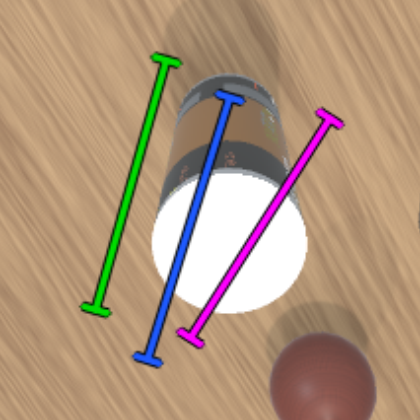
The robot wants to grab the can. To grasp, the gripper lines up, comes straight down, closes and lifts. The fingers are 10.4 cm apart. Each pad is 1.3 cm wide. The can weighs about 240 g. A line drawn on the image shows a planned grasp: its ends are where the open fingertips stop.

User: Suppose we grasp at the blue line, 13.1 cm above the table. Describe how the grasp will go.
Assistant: It's held firmly, and lifts cleanly.
